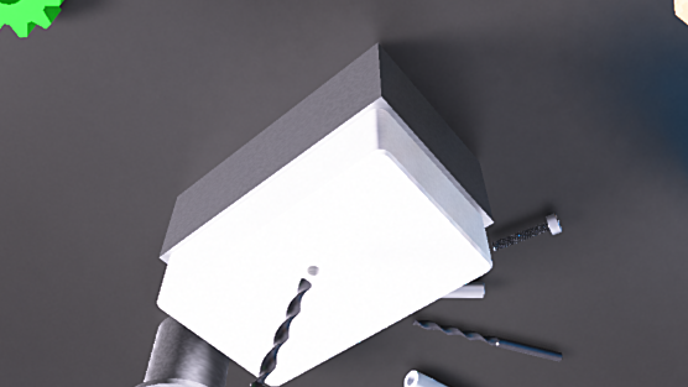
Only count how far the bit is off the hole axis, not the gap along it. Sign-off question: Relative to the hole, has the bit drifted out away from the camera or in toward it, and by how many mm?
In toward the camera, 4 mm

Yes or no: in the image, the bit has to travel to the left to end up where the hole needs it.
No

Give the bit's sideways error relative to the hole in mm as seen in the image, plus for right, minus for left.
-1 mm

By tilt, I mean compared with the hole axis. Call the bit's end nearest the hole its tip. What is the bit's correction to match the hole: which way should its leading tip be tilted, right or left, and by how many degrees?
Left, 15 degrees

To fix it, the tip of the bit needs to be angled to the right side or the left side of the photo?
It needs to be angled to the left side.
